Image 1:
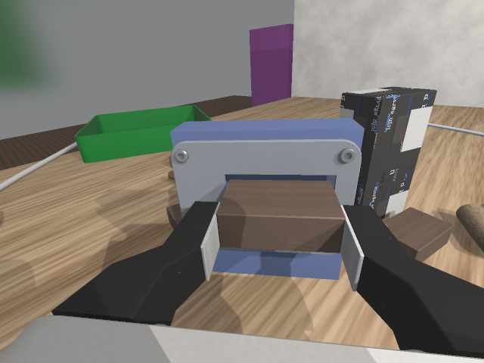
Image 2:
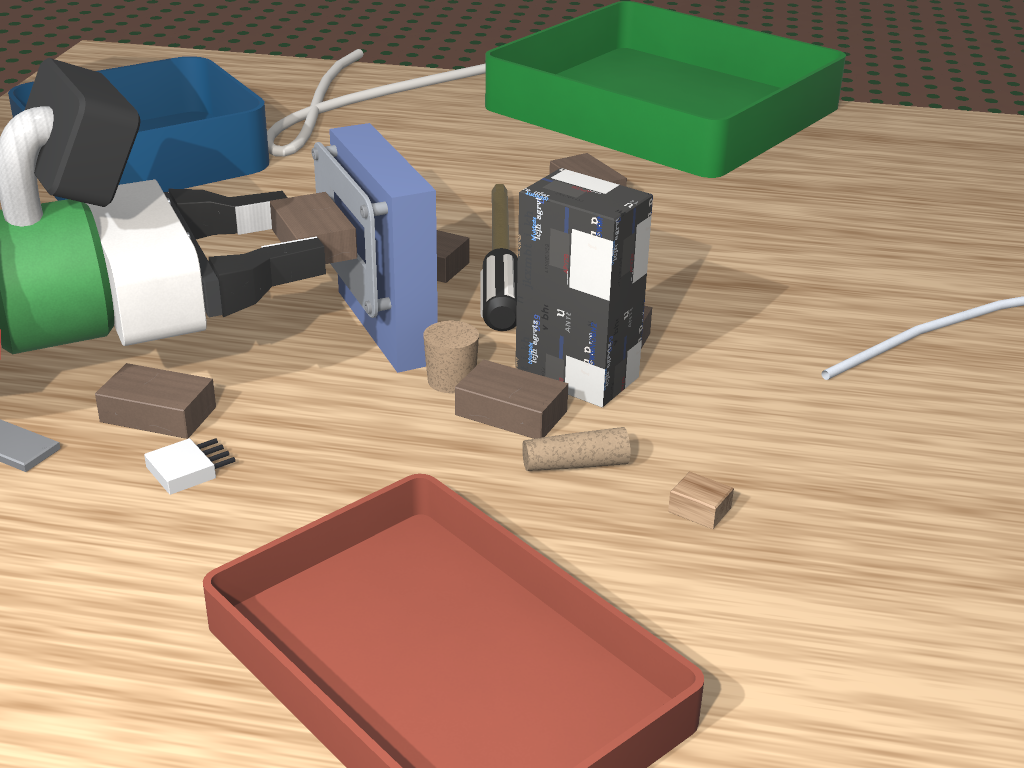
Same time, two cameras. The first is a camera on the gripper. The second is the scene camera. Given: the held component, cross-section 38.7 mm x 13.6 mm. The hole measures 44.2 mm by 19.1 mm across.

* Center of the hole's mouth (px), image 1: (278, 195)
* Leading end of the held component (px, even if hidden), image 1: (278, 194)
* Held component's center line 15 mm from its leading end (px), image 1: (278, 216)
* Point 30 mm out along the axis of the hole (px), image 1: (278, 244)
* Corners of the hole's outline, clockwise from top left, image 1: (224, 174), (336, 175), (331, 216), (227, 213)
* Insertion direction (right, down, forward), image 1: [0.13, -0.45, 0.88]
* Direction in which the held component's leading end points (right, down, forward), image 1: [0.13, -0.45, 0.88]
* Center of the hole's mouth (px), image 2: (347, 227)
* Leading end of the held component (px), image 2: (341, 224)
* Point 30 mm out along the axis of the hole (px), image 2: (277, 239)
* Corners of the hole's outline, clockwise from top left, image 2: (329, 185), (364, 227), (366, 269), (332, 226)
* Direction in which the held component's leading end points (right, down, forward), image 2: [0.91, -0.21, 0.36]
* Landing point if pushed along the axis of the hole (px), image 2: (347, 223)
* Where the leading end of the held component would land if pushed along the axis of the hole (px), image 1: (278, 191)
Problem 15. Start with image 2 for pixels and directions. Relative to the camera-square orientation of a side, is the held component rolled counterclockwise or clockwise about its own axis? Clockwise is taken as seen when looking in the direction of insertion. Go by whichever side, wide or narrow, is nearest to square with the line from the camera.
Clockwise
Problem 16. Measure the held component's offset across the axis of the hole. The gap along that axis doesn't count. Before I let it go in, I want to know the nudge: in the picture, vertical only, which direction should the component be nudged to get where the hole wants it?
Down
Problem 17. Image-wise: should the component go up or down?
Down
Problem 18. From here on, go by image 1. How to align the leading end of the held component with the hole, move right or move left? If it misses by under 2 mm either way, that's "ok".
ok
